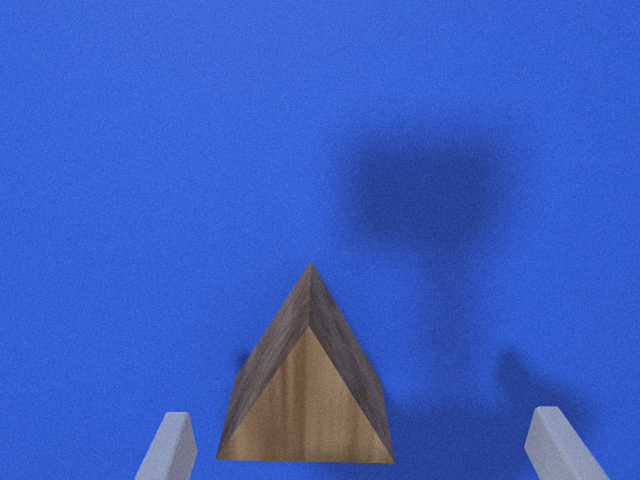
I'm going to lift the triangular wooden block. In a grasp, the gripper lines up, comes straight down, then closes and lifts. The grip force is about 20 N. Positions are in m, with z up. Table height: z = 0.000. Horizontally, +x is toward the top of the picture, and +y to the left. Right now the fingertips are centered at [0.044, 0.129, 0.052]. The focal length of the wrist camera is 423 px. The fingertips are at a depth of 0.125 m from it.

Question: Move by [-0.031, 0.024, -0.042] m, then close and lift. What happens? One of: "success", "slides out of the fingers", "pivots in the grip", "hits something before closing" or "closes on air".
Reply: success

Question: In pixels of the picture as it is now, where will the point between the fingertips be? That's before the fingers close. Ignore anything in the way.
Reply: [290, 397]

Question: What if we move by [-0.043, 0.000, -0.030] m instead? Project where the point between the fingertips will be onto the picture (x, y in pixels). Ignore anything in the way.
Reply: [349, 441]

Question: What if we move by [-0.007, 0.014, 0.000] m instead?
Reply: [314, 446]

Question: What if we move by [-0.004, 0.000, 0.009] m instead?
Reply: [363, 469]

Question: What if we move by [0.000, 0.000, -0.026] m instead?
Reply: [354, 368]

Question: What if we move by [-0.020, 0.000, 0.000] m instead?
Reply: [358, 476]

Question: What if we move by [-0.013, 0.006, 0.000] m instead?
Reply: [338, 460]

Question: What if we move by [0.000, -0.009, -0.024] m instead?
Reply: [379, 372]

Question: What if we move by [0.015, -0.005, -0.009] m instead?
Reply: [375, 370]
